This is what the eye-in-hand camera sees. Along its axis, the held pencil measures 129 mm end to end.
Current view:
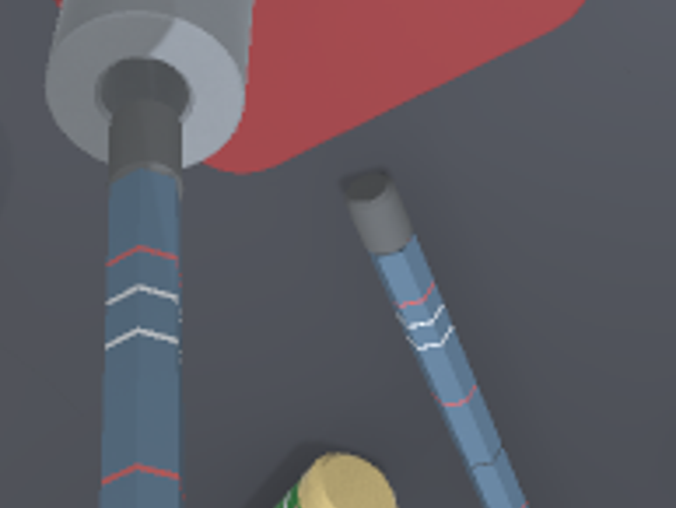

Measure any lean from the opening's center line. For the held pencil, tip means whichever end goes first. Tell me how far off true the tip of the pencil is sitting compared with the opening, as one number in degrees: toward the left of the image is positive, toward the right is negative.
6°

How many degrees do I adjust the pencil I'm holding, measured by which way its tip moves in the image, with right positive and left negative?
6°

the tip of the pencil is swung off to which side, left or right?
left

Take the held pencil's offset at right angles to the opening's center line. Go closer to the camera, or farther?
Closer.

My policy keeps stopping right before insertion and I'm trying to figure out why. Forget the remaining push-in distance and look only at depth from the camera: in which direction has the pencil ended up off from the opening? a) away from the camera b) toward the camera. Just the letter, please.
a

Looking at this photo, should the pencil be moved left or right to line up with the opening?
It should be moved left.

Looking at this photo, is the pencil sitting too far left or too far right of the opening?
It's sitting too far right.
